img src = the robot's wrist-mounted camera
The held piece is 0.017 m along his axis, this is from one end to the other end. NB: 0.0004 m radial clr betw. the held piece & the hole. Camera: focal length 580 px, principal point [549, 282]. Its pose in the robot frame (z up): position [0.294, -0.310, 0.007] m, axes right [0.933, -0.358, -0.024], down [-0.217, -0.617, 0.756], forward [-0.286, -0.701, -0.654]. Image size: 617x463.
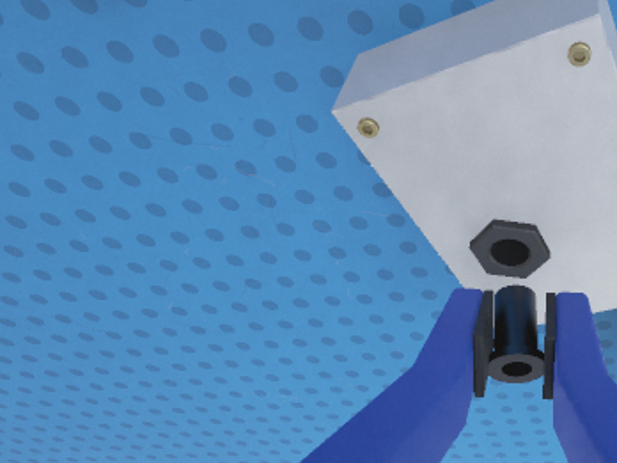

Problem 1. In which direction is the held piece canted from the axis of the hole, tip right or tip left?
left
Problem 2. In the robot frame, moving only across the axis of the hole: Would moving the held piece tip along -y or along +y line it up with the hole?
-y
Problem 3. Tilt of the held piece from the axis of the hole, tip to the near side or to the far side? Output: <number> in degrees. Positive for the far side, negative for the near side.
-4
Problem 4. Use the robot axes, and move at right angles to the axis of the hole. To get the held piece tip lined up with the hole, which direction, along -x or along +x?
-x
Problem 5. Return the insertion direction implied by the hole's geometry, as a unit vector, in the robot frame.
[0.00, 0.00, -1.00]
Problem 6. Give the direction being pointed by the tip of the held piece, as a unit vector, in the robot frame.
[-0.04, 0.10, -0.99]
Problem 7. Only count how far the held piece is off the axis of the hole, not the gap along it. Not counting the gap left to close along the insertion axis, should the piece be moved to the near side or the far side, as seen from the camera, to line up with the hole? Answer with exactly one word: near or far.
far
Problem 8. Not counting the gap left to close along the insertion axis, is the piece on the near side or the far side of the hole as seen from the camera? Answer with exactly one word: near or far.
near
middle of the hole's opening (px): [509, 254]
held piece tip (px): [515, 297]
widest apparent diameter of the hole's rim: 39 px
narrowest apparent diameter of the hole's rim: 27 px
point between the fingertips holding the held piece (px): [519, 319]
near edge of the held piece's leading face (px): [516, 284]
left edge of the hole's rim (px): [490, 252]
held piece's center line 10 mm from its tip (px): [516, 336]
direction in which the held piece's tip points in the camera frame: [-0.05, -0.80, 0.59]
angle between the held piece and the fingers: 30°
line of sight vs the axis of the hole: 47°
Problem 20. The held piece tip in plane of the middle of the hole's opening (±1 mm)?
no
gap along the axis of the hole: 19.8 mm
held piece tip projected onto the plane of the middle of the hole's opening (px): [520, 233]
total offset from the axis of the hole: 8.0 mm
